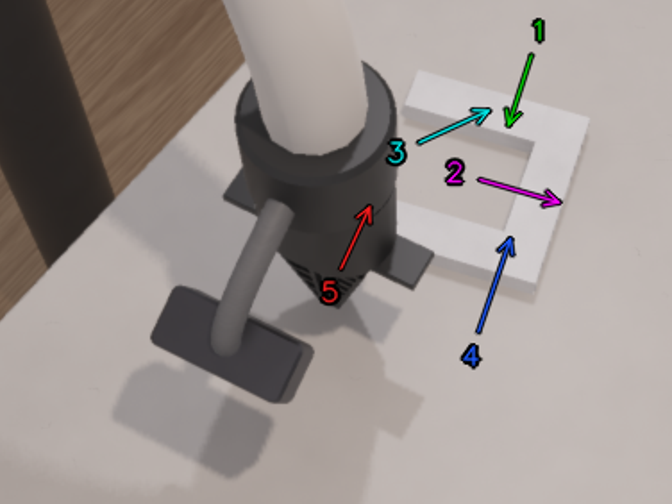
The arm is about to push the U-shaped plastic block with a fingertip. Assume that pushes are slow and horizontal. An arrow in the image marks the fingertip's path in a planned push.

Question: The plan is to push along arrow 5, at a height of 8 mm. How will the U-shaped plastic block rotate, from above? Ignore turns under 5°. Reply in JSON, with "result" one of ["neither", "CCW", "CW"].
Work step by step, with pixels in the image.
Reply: The push goes from (340, 269) to (369, 207).
In the image, it goes mostly up.
The center of mass is at (489, 183).
The push's line passes left of the center of mass.
Pushing up, left of the center of mass, turns it clockwise.
Answer: {"result": "CW"}
